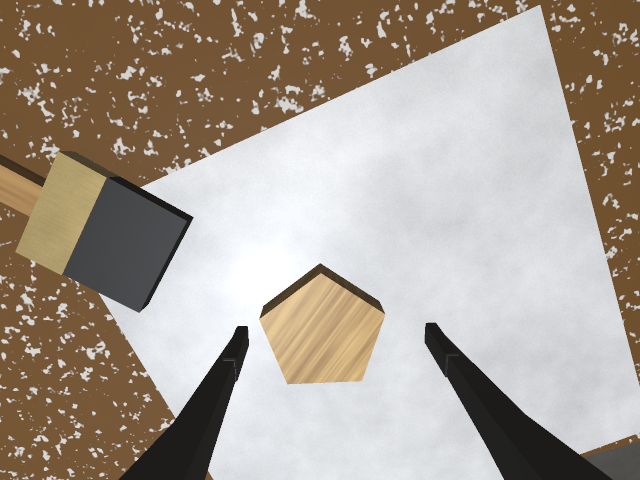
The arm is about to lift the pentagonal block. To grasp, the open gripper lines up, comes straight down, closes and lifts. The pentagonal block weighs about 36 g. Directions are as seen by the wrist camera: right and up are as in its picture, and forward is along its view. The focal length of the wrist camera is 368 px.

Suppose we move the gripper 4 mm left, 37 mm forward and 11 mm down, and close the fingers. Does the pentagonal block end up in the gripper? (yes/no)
no

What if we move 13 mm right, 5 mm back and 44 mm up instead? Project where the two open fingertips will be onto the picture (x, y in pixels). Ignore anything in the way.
(277, 237) and (457, 234)

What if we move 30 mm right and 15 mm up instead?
(316, 302) and (492, 299)

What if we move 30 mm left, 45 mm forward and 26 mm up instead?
(211, 268) and (349, 266)

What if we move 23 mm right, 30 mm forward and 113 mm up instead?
(304, 103) and (452, 102)

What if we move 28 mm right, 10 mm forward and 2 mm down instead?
(311, 334) and (476, 331)

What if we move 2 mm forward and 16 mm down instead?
(249, 371) and (423, 367)

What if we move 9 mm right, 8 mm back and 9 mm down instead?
(266, 361) and (451, 357)
